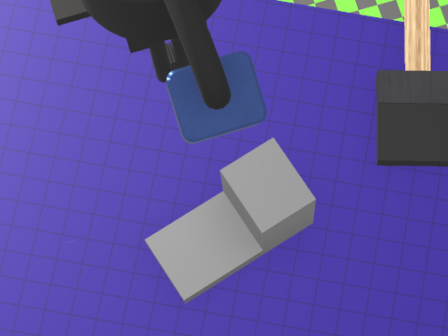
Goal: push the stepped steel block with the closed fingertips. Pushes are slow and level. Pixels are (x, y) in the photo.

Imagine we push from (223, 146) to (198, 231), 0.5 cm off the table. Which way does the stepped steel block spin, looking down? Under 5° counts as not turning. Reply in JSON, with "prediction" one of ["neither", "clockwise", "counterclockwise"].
{"prediction": "counterclockwise"}

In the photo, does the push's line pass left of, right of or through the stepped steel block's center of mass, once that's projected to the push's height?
Left of it

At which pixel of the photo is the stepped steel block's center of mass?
(252, 209)

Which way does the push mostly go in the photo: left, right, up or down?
down
